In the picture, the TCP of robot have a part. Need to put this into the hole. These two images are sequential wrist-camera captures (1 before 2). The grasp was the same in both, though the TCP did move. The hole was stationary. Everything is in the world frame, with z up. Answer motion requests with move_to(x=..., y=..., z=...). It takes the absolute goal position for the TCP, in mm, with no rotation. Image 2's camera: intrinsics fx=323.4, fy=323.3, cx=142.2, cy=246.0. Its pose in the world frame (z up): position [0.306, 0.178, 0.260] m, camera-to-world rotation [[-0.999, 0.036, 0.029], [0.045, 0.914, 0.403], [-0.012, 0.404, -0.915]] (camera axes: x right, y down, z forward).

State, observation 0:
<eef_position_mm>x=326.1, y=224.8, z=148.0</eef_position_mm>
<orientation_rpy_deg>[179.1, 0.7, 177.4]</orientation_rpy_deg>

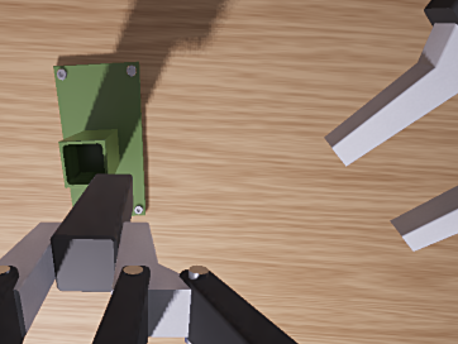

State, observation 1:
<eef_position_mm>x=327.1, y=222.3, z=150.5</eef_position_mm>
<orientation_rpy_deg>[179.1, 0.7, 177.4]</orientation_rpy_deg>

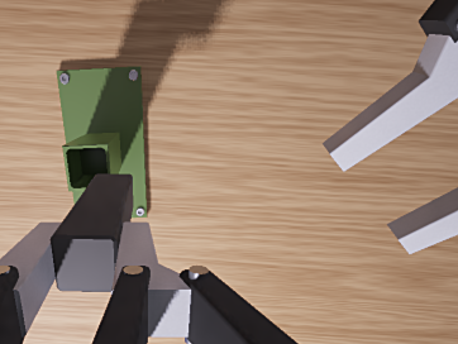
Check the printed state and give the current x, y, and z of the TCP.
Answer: x=327.1, y=222.3, z=150.5

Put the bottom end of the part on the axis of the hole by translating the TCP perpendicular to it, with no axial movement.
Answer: move_to(x=341.5, y=210.3, z=150.5)
